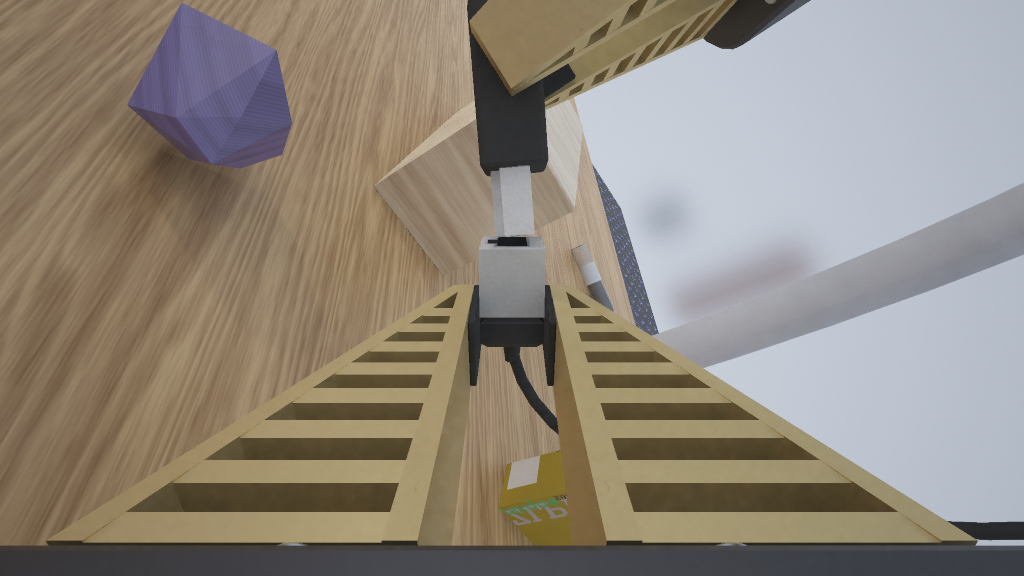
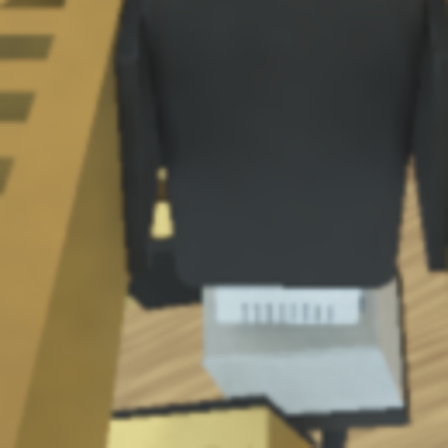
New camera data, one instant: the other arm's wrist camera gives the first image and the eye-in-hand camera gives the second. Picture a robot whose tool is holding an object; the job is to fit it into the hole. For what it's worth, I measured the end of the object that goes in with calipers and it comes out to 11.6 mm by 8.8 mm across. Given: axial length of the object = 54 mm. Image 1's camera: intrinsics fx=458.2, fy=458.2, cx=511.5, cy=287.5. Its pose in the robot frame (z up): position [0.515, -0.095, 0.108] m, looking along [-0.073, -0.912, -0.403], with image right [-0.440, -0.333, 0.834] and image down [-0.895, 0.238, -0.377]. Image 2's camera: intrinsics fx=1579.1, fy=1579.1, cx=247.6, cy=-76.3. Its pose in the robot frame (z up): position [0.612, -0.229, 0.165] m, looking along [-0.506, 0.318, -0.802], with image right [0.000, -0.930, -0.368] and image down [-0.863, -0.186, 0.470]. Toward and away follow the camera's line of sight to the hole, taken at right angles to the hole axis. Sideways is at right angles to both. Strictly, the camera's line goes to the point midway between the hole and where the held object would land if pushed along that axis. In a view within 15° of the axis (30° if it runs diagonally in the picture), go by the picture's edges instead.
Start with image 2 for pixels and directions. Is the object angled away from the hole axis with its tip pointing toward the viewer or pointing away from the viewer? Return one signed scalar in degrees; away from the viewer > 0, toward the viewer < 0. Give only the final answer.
0
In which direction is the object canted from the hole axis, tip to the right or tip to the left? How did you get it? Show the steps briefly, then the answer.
Tip at [287, 287]
30 mm back along its center line: [286, 101]
If it were straight, that would be at [211, 134]
The difference has a component of 82.3 px to the right
At about 14.37 px/mm, that's 82.3 / 14.37 = 5.7 mm
Its rear end leans asin(5.7 / 30) = 11° that way, so its tip points to the left
Answer: Left
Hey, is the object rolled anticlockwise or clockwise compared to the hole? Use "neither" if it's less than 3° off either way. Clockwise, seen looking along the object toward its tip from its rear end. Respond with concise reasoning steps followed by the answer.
Across its tip, its midline runs from [219, 286] to [356, 288]
Matched to the hole, that would run from [219, 287] to [356, 287]
So it's rolled about 1° clockwise
Answer: neither
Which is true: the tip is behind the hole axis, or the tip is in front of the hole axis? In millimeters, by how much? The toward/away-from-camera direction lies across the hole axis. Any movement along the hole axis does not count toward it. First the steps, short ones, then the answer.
Image 2: tip at [287, 287], hole at [288, 272]
Image 1: tip at [519, 235], hole at [512, 241]
Let g be the gap along the axis, d the offset away from image 2's camera, and s the offset to the right in image 2
s ≈ -0.6 mm
In image 2 it looks -1.1 mm out along the axis: 0.39 g + 0.92 d + 0.01 s = -1.1
In image 1 it looks 1.4 mm out along the axis: 0.98 g - 0.07 d + 0.16 s = 1.4
Solving: g = 1.4 mm, d = -1.8 mm
Answer: 1.8 mm in front
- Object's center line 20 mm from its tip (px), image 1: [513, 147]
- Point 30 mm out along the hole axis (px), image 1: [512, 103]
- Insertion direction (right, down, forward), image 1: [0.00, 0.96, 0.28]
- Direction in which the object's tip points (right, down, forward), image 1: [0.08, 0.99, 0.11]
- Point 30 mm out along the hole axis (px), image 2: [213, 119]
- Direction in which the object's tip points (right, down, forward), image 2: [0.02, 0.62, 0.79]
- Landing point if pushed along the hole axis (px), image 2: [290, 293]
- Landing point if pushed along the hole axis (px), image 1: [519, 241]
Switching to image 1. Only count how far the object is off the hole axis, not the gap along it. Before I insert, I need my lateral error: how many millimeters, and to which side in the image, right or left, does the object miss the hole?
1.8 mm, right
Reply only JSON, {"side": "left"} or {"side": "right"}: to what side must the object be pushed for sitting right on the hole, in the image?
{"side": "left"}
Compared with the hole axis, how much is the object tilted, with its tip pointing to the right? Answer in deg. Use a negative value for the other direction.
5
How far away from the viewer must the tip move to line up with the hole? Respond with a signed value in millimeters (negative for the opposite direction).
-0.2
